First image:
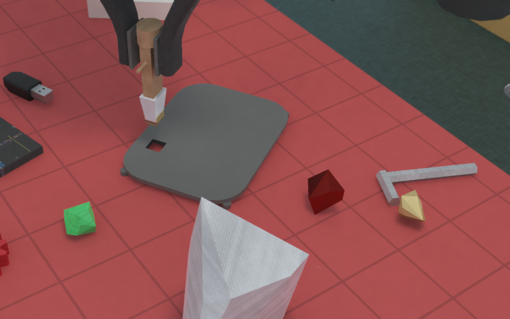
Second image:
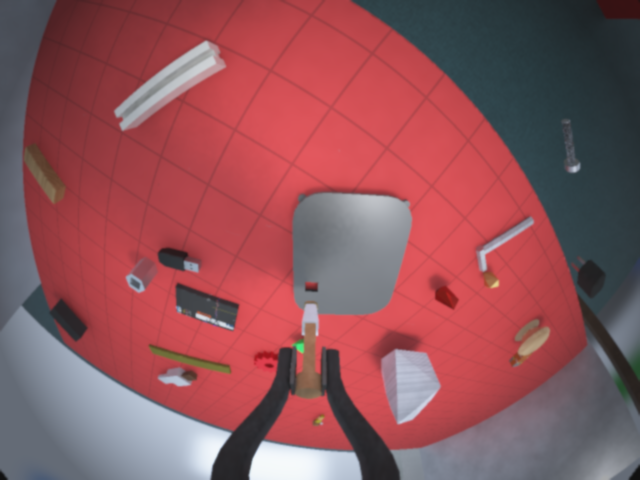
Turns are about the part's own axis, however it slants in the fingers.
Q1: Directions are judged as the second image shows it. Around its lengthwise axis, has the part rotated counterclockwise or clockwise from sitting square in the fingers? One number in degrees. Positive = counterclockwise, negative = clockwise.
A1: 0
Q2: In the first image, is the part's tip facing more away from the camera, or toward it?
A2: away
